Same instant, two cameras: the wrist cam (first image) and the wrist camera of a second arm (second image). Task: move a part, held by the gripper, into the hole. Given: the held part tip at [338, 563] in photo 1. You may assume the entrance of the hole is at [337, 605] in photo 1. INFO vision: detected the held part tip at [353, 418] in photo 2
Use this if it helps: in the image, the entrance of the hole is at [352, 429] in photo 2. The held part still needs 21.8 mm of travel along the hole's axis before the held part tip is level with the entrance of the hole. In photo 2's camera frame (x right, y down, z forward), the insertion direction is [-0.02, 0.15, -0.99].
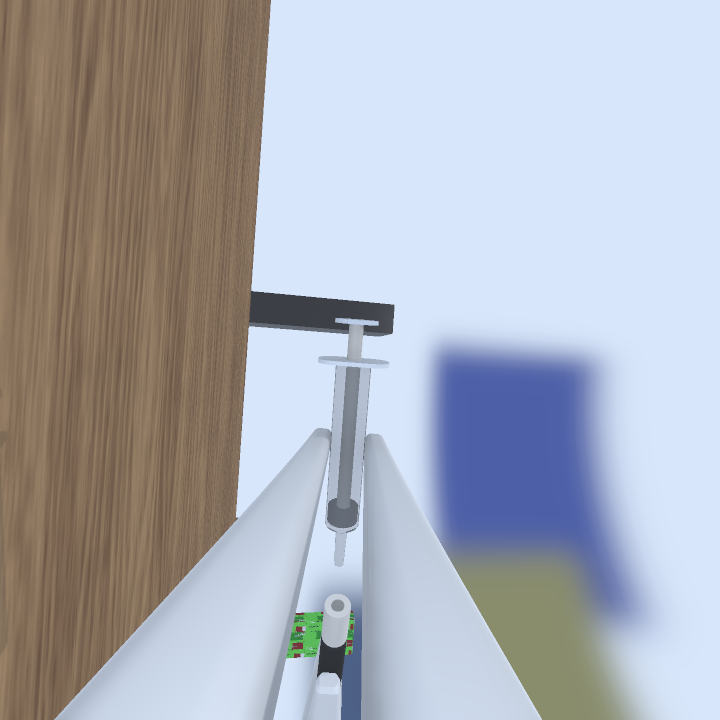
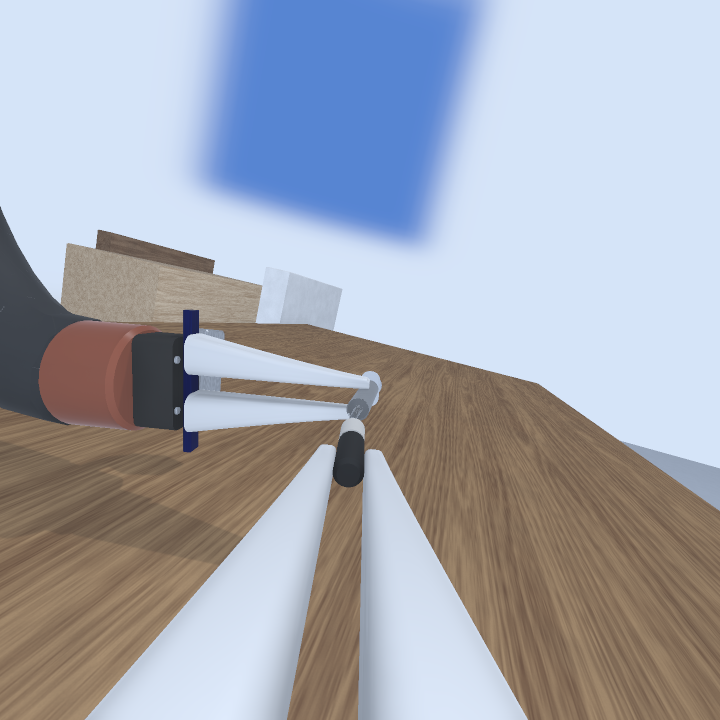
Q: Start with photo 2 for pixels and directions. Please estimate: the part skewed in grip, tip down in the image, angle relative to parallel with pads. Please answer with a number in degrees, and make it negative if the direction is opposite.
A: -2
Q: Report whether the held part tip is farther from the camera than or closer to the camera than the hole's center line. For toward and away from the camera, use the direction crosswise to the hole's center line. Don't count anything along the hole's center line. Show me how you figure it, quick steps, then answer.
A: Photo 2: tip at [353, 418], hole at [352, 429]
Photo 1: tip at [338, 563], hole at [337, 605]
Let g be the gap along the axis, d the offset away from photo 2's camera, and s the offset to the right in photo 2
s ≈ -0.6 mm
In photo 2 it looks 5.9 mm out along the axis: 0.34 g - 0.94 d = 5.9
In photo 1 it looks 13.9 mm out along the axis: 0.66 g - 0.04 d + 0.75 s = 13.9
Solving: g = 21.8 mm, d = 1.6 mm
Final answer: Farther
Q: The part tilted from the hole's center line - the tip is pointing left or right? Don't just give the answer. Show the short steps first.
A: Tip at [353, 418]
50 mm back along its center line: [364, 397]
If it were straight, that would be at [355, 394]
The difference has a component of 9.1 px right
At about 1.5 px/mm, that's 9.1 / 1.5 = 6.1 mm
Its back end leans asin(6.1 / 50) = 7° that way, so its tip points left
Final answer: Left
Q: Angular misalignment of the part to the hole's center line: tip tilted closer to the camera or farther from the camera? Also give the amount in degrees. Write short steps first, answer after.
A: Tip at [353, 418]
50 mm back along its center line: [364, 397]
If it were straight, that would be at [355, 394]
The difference has a component of 2.2 px farther from the camera
At about 1.46 px/mm, that's 2.2 / 1.46 = 1.5 mm
Its back end leans asin(1.5 / 50) = 2° that way, so its tip points closer to the camera
Final answer: 2° closer
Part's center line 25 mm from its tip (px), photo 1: [343, 505]
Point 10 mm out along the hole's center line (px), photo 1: [340, 586]
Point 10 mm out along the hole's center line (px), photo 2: [353, 422]
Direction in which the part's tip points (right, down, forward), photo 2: [-0.13, 0.11, -0.98]
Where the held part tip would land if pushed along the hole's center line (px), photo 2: [351, 432]
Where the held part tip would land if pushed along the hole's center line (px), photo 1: [334, 606]
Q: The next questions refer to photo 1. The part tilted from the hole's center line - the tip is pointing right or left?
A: Right
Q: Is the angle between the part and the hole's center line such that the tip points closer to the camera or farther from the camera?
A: Closer
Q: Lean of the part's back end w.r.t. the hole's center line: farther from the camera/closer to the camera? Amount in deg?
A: 7° farther
